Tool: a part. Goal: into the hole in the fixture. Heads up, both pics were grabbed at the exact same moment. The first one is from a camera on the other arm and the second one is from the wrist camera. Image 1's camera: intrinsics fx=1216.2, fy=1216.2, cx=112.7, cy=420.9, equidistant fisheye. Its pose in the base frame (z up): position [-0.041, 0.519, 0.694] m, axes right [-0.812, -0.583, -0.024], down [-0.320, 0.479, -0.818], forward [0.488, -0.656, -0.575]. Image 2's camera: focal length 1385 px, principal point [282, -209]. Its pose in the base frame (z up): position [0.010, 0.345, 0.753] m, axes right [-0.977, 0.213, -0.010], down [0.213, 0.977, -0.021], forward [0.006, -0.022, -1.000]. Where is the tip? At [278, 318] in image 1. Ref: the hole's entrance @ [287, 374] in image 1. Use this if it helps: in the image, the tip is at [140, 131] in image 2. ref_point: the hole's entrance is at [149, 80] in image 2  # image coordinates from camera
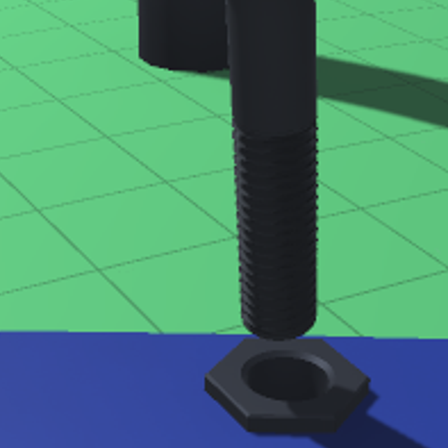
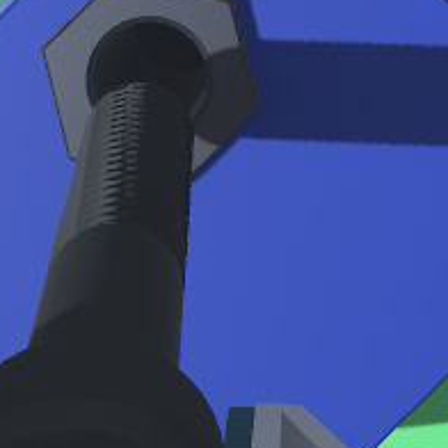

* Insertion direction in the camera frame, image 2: [0.01, 0.02, 1.00]
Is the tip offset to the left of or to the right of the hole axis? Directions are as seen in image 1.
Left
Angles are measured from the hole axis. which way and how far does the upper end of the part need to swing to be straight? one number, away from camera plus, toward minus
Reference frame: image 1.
+8°
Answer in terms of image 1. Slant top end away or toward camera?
away
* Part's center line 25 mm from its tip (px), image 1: [276, 180]
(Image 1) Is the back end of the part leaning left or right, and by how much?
Left, 3°
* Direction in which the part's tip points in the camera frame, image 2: [-0.04, -0.13, 0.99]
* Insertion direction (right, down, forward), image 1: [0.02, 0.82, 0.58]
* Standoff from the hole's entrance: 12 mm
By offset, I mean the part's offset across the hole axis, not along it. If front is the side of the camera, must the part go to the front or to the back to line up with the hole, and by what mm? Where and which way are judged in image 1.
To the back, 3 mm.
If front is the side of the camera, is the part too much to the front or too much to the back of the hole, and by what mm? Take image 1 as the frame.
Too much to the front, 3 mm.
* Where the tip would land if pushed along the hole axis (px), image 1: [275, 383]
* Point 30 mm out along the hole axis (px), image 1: [298, 205]
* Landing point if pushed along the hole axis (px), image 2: [151, 108]
